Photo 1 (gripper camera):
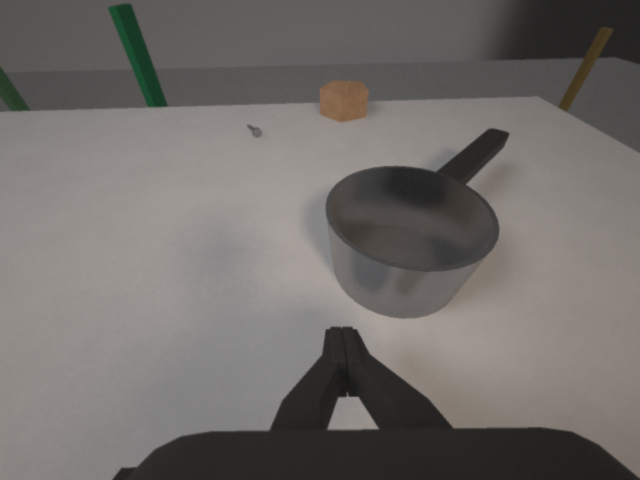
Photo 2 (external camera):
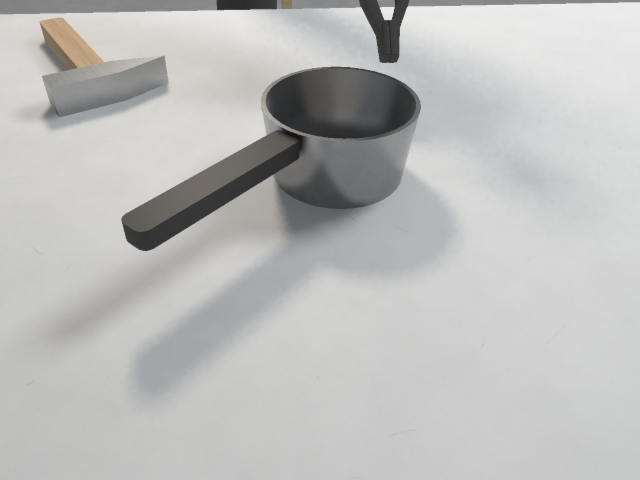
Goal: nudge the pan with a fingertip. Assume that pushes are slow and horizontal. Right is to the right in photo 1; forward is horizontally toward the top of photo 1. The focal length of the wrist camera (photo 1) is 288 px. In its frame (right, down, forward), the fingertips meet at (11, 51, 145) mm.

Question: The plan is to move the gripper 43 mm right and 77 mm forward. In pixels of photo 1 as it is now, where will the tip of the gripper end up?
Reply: (397, 235)

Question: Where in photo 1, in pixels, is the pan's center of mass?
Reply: (405, 237)

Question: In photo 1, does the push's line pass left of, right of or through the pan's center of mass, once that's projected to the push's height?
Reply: Through it

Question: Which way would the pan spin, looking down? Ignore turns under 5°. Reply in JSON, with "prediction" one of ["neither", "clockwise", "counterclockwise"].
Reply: {"prediction": "neither"}

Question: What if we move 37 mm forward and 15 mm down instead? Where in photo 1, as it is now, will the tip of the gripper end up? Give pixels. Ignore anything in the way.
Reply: (337, 297)

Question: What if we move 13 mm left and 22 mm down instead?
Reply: (315, 359)
